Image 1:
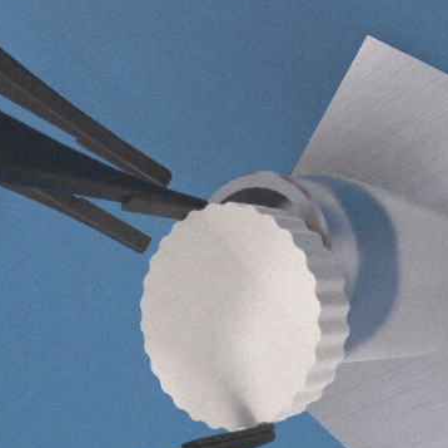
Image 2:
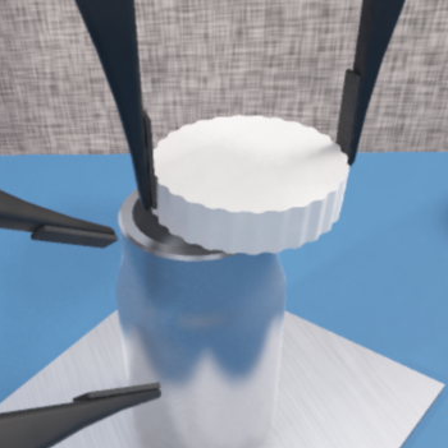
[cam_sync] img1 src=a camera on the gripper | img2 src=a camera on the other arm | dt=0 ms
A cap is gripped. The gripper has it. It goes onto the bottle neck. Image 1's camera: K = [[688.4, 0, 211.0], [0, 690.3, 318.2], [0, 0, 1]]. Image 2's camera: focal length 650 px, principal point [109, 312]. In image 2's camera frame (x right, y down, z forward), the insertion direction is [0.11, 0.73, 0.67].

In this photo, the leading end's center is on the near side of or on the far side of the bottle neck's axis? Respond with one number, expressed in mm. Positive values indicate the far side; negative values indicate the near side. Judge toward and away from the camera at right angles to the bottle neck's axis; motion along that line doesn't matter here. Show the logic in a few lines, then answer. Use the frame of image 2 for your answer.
Image 2: leading end at [243, 198], bottle neck at [197, 208]
Image 1: leading end at [252, 315], bottle neck at [249, 263]
Let g be the gap along the axis, d the offset away from image 2's camera, and s the offset to the right in image 2
s ≈ 12.6 mm
In image 2 it looks 2.1 mm out along the axis: 0.83 g + 0.56 d - 0.02 s = 2.1
In image 1 it looks -2.1 mm out along the axis: 0.61 g - 0.79 d - 0.11 s = -2.1
Solving: g = 1.5 mm, d = 2.0 mm
=> +2.0
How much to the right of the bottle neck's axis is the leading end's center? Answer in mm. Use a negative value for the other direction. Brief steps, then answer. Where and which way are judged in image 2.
Leading end at [243, 198], bottle neck at [197, 208]
Gap along the axis ≈ 1.5 mm
Pushed straight on, it lands at [243, 203]
Its miss has a component of 45.9 px right
Scale that way ≈ 3.65 px/mm
Offset = 45.9 / 3.65 = 12.6 mm
=> +12.6
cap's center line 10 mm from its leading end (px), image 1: [227, 317]
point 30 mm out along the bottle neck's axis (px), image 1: [162, 254]
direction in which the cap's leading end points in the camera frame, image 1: [0.63, -0.05, 0.78]
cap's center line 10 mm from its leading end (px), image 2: [246, 166]
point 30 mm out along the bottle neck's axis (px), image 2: [194, 107]
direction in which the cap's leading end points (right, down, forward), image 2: [0.06, 0.74, 0.67]
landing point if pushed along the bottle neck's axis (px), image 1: [256, 315]
